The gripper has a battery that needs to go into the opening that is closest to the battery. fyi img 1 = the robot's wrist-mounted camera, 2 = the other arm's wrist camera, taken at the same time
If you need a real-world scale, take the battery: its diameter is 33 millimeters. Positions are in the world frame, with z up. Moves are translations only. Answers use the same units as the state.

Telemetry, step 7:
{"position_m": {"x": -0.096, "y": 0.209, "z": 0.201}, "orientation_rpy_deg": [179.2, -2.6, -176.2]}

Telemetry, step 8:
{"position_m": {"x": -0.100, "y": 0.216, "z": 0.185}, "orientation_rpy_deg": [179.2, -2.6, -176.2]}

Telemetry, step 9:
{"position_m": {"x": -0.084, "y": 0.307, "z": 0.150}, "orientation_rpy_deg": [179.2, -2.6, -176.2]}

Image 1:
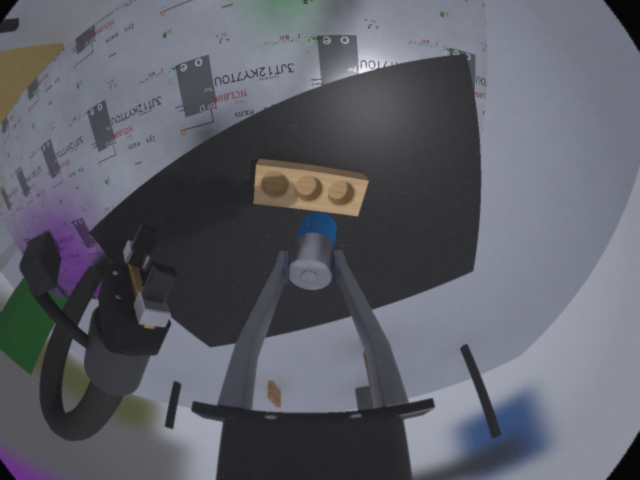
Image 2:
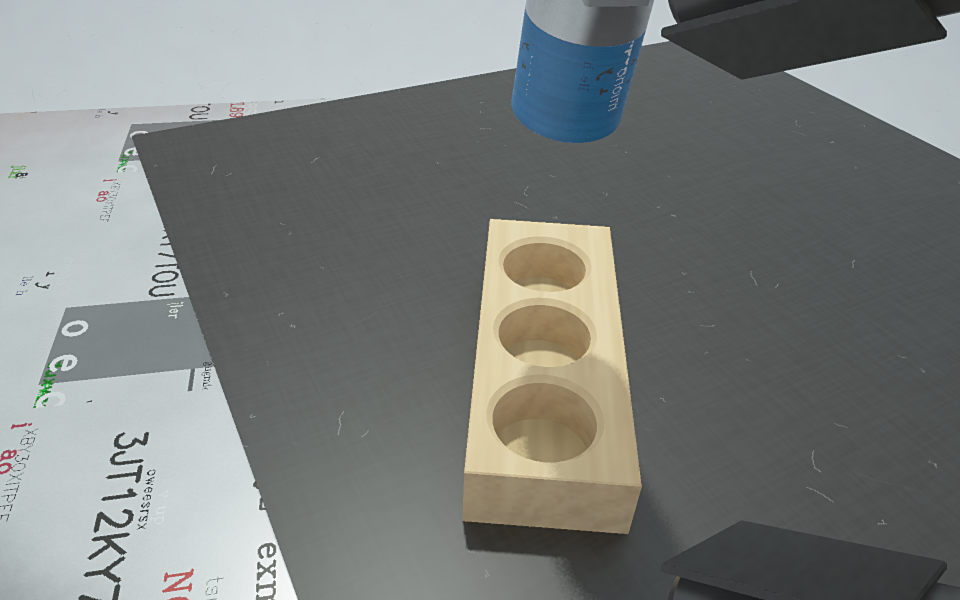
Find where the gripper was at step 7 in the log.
{"x": -0.096, "y": 0.209, "z": 0.201}
